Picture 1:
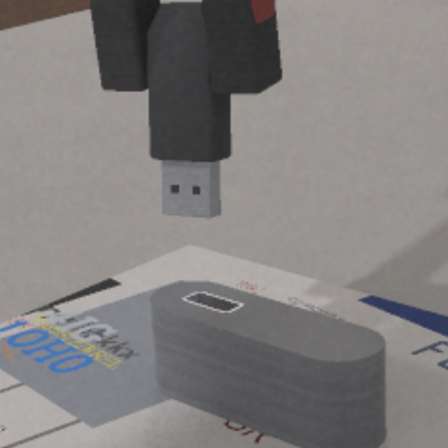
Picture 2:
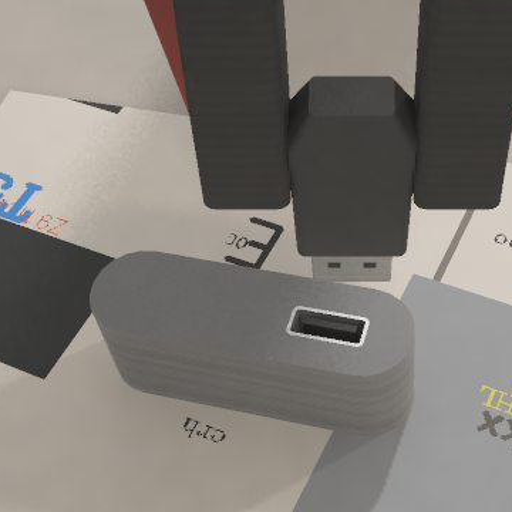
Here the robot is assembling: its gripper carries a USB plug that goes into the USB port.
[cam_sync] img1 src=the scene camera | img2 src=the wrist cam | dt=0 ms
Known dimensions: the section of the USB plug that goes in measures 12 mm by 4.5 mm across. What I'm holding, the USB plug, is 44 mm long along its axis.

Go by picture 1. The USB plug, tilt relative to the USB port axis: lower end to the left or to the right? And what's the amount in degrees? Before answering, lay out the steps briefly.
Lower end at (191, 215)
30 mm back along its center line: (189, 72)
If it were straight, that would be at (182, 76)
The difference has a component of 6.5 px to the right
At about 4.86 px/mm, that's 6.5 / 4.86 = 1.3 mm
Its rear end leans asin(1.3 / 30) = 2° that way, so its lower end points to the left
Answer: 2° left

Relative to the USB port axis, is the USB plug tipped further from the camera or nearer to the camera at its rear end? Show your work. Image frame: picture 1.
If it were straight, the USB plug would be seen about 71° from end-on
It's seen about 81° from end-on
Its rear end leans 81 - 71 = 10° further from the camera, so its lower end points nearer to the camera
Answer: further

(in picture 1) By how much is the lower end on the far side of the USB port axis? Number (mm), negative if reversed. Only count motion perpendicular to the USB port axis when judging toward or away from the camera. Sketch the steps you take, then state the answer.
Picture 1: lower end at (191, 215), USB port at (212, 302)
Picture 2: lower end at (351, 269), USB port at (327, 326)
Let g be the gap along the axis, d the offset away from picture 1's camera, and s the offset to the right in picture 1
s ≈ -3.4 mm
In picture 1 it looks 18.7 mm out along the axis: 0.92 g + 0.38 d = 18.7
In picture 2 it looks 8.3 mm out along the axis: 0.56 g - 0.75 d - 0.34 s = 8.3
Solving: g = 18.5 mm, d = 4.3 mm
Answer: 4.3

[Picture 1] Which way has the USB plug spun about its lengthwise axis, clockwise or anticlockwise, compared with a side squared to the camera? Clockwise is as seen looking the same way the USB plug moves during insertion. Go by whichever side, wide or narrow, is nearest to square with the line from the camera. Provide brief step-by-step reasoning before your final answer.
Across its lower end, its midline runs from (167, 213) to (216, 216)
Square to the camera, that would run from (163, 215) to (219, 214)
So it's rolled about 31° clockwise
Answer: clockwise

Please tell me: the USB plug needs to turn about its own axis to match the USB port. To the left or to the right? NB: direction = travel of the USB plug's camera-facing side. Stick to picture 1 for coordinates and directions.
left
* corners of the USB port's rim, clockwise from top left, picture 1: (184, 299), (199, 292), (241, 305), (226, 312)
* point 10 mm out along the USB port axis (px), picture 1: (210, 258)
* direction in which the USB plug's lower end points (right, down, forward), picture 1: [0.02, 0.98, 0.21]
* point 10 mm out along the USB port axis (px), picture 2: (323, 291)
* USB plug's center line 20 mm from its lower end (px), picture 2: (351, 202)
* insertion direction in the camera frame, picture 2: [0.05, 0.60, 0.80]
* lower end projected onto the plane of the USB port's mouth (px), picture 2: (357, 334)
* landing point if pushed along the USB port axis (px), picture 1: (196, 295)

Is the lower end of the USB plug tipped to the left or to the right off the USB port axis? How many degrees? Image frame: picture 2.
2° left

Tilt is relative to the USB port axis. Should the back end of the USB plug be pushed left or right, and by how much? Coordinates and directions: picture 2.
Left, 2°
